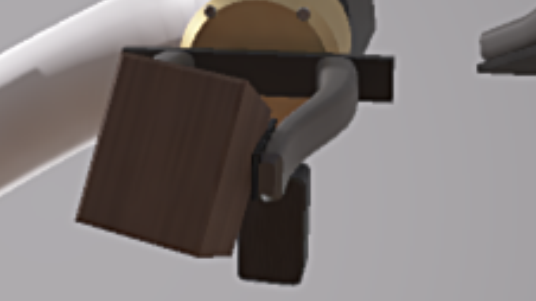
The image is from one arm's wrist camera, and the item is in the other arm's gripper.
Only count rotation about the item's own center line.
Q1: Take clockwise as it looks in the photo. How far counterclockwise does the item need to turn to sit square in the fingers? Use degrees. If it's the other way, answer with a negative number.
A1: 11

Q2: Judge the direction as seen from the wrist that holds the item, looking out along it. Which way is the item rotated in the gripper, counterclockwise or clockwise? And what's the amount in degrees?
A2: counterclockwise, 11°
